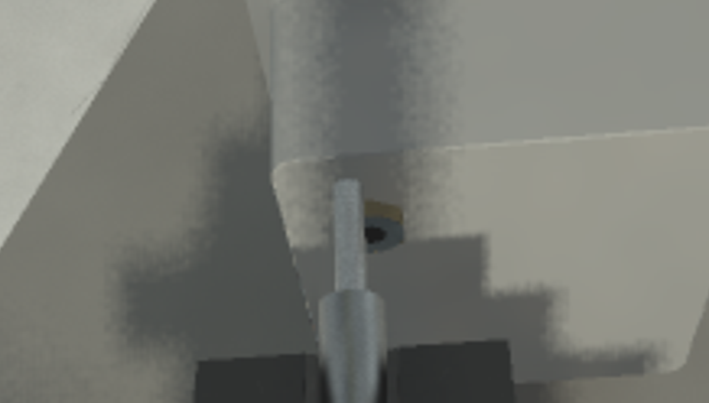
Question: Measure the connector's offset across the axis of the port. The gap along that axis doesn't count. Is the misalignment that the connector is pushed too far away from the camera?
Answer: No
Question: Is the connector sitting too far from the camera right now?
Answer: No
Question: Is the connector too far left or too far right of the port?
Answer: left
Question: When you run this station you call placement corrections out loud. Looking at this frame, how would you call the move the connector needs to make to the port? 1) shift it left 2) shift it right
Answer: 2
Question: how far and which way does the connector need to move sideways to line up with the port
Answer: 2.9 mm right
